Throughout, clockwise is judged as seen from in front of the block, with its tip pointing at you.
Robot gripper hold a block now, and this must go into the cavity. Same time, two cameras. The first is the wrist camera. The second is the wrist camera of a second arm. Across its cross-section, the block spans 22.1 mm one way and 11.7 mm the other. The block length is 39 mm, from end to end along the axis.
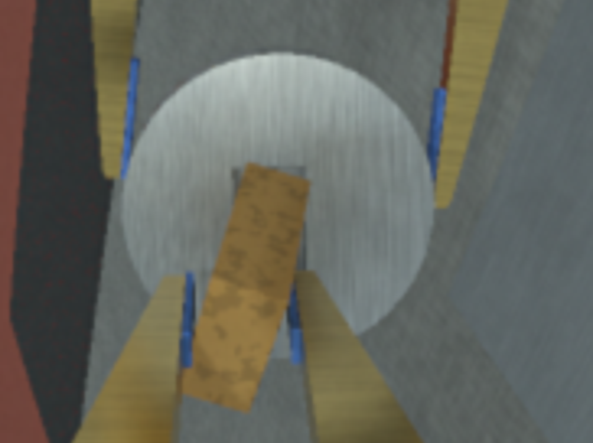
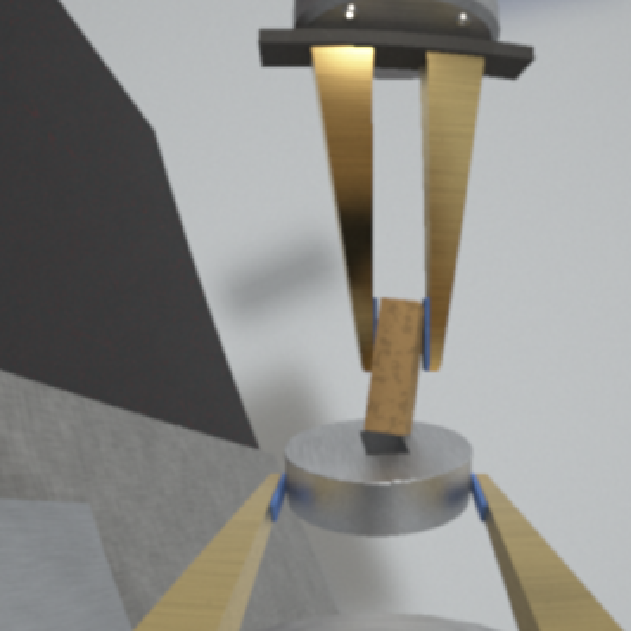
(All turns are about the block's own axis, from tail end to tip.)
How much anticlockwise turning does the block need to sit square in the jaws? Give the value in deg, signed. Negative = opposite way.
-17

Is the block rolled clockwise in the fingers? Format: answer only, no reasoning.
no
